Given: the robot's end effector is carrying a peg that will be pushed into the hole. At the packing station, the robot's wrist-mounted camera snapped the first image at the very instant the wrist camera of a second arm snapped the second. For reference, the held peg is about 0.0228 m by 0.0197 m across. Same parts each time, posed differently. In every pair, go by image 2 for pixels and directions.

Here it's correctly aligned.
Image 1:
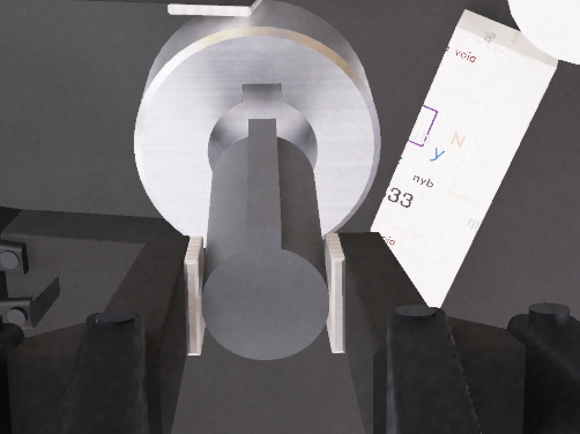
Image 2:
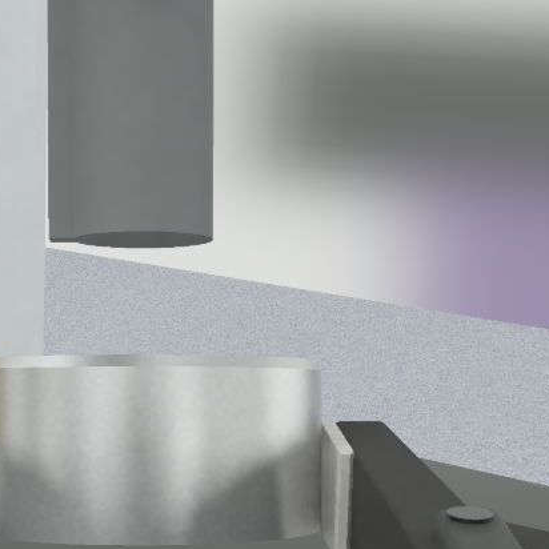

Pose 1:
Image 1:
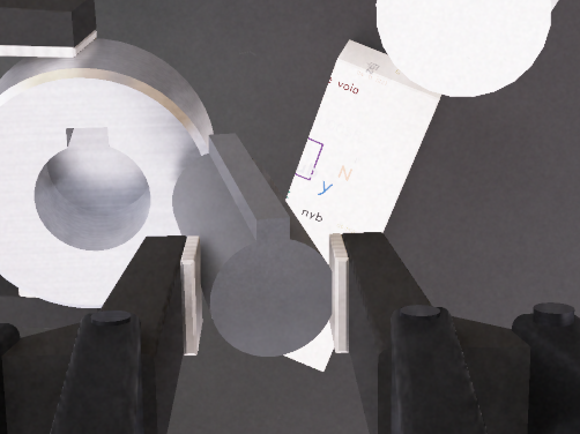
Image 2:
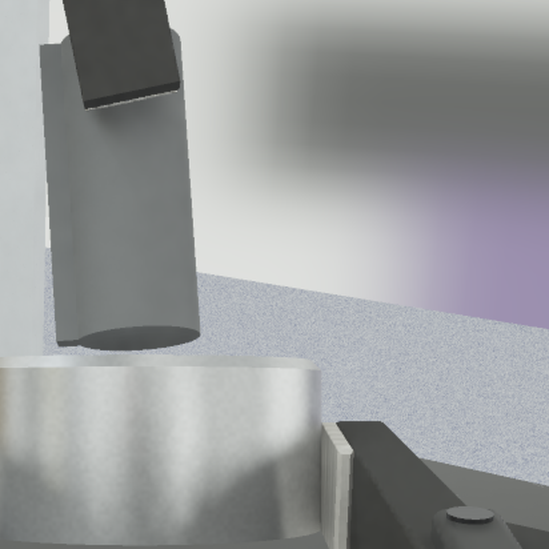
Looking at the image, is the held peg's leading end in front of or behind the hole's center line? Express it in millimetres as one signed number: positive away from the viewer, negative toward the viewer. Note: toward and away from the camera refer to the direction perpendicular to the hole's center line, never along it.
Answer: 25.2
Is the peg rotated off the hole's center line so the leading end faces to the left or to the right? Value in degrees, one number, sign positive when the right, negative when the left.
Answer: 4
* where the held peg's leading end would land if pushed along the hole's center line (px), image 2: (138, 366)
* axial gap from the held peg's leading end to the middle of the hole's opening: 4.4 mm

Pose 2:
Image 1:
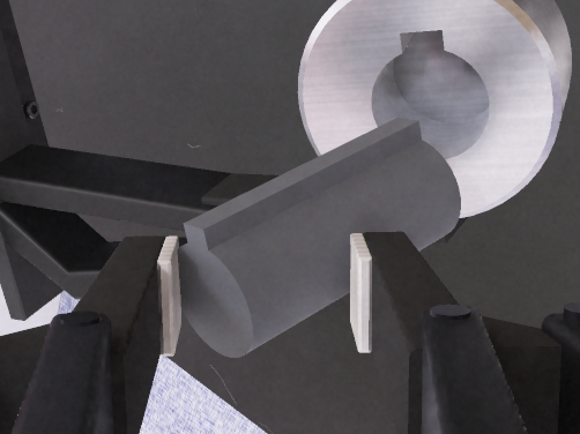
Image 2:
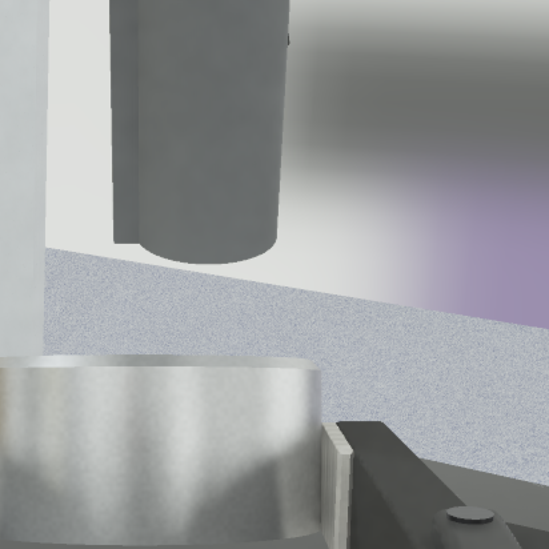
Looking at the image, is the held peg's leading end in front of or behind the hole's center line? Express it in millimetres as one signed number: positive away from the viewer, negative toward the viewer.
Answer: 0.5
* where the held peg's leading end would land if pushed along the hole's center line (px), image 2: (205, 361)
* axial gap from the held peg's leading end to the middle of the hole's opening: 17.6 mm

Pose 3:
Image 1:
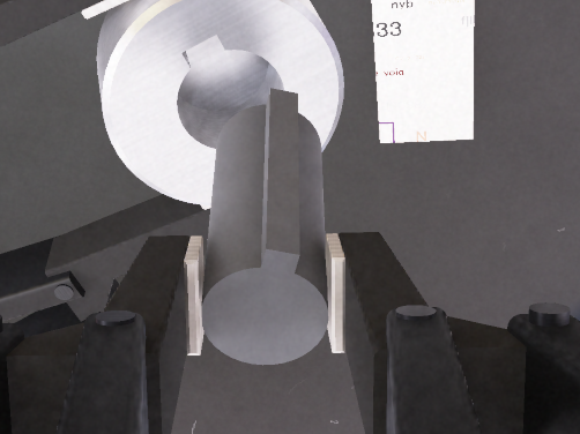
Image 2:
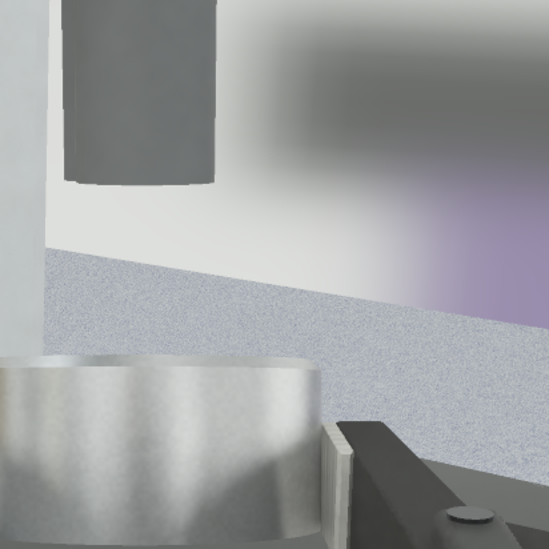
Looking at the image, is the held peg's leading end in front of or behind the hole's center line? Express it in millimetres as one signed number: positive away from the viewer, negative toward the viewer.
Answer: 3.6
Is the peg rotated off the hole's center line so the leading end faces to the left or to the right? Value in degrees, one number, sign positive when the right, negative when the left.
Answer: 0
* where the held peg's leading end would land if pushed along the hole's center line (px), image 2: (145, 362)
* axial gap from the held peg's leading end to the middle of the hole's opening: 25.4 mm

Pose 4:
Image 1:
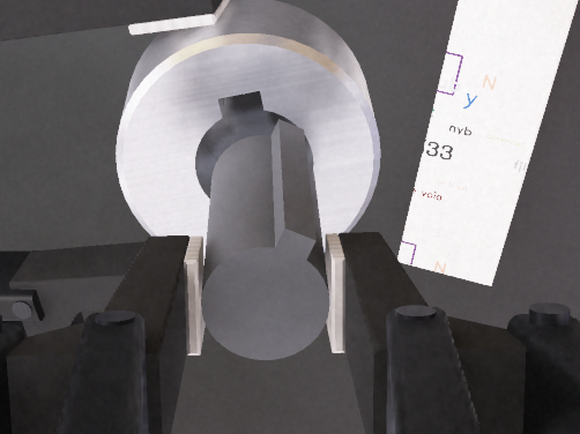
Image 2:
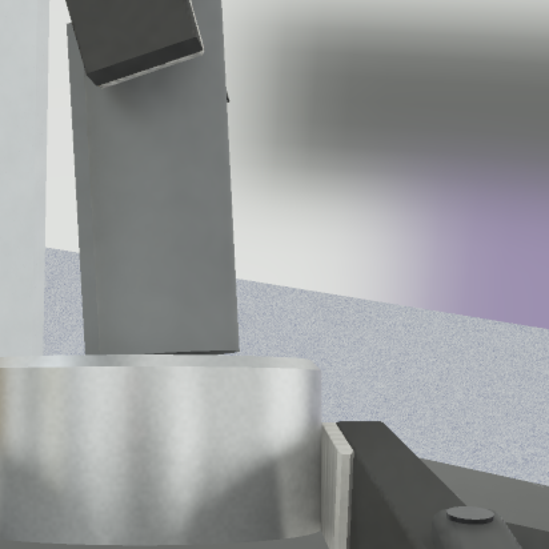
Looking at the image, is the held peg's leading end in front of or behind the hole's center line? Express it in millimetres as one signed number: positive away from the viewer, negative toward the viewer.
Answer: 1.0
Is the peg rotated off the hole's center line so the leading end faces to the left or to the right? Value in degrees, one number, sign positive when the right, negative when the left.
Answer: 3
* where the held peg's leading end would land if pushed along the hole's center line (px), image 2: (169, 361)
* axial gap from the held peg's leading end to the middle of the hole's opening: 0.8 mm

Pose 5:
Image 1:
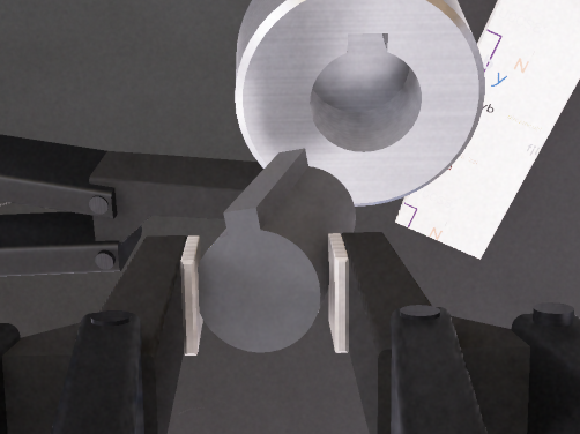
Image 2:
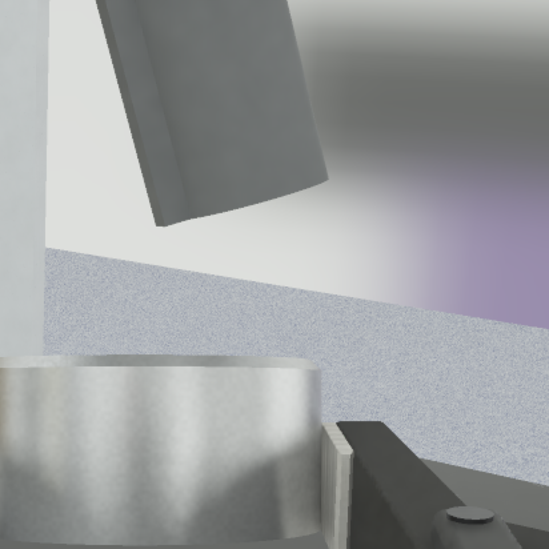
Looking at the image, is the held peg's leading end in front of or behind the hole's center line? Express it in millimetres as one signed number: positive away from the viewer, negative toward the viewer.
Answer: -12.4
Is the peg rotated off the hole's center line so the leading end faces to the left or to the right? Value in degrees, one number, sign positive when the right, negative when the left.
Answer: 15
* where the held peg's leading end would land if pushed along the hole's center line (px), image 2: (253, 358)
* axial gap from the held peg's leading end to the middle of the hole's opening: 20.5 mm
